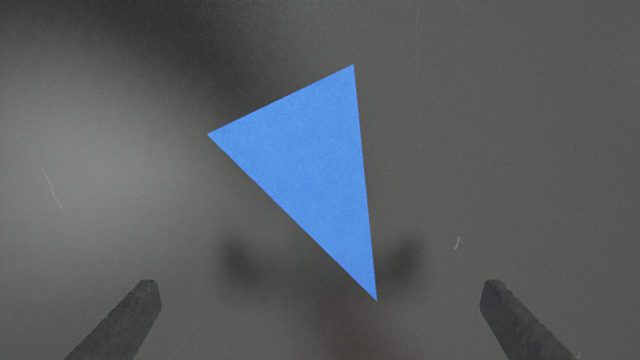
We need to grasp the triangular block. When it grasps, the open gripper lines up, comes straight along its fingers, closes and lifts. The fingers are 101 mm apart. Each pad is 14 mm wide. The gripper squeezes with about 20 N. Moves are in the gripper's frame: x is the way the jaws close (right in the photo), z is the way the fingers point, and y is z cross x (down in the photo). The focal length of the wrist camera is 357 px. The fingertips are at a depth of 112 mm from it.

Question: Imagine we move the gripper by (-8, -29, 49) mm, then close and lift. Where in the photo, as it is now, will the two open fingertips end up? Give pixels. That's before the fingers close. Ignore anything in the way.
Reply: (177, 153) and (425, 153)

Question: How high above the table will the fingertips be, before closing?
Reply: 12 mm

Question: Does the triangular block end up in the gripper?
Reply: Yes
